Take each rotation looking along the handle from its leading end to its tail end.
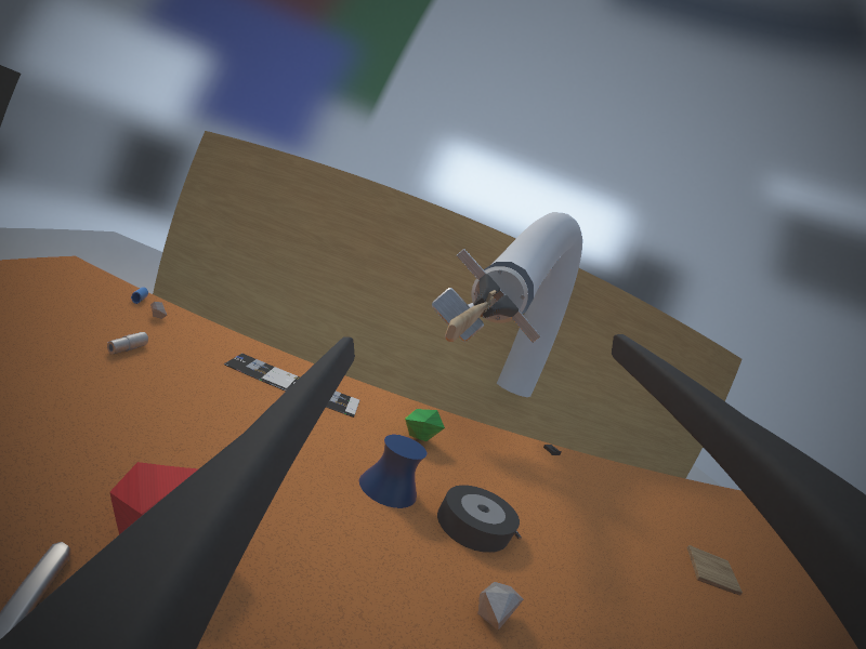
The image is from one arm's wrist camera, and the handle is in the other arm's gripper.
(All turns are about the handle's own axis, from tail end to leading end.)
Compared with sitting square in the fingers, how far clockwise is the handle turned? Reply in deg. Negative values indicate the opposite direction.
-27
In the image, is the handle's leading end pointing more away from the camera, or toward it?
Toward
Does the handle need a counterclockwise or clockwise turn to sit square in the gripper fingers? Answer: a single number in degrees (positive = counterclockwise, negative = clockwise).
-27
